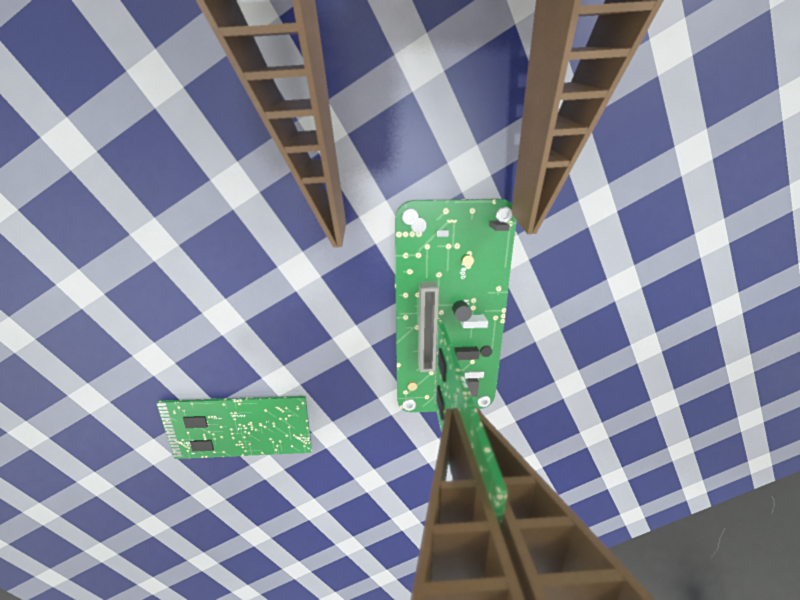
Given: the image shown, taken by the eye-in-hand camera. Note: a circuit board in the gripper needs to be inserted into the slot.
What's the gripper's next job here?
It's lined up and straight, so guide it straight in.
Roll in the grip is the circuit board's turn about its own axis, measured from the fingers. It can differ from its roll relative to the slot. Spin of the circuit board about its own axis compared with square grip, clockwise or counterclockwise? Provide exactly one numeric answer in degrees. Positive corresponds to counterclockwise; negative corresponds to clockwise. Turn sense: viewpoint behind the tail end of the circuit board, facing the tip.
0.0
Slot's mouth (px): (428, 332)
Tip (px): (437, 361)
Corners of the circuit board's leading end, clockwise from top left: (437, 318), (441, 318), (438, 400), (434, 400)
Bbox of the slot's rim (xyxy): [423, 291, 435, 369]
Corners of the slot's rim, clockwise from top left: (425, 291), (435, 291), (432, 369), (423, 369)
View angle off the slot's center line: 29.6°
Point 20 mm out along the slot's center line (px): (436, 359)
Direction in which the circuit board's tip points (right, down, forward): [-0.06, -0.39, 0.92]
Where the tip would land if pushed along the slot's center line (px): (429, 331)
